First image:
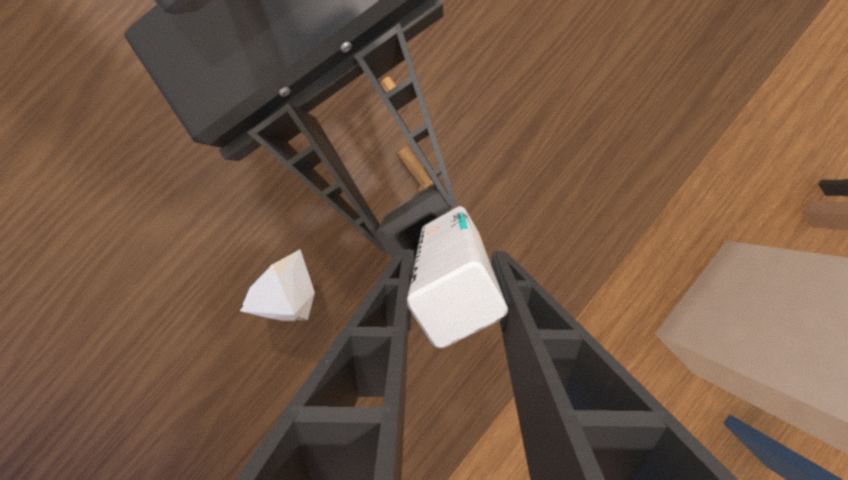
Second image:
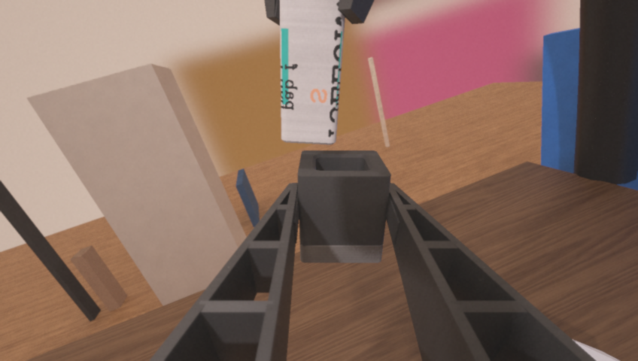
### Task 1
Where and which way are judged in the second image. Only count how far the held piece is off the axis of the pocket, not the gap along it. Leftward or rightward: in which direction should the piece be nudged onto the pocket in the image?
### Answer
Rightward

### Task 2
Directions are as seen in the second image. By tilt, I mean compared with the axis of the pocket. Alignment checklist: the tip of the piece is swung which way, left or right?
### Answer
left
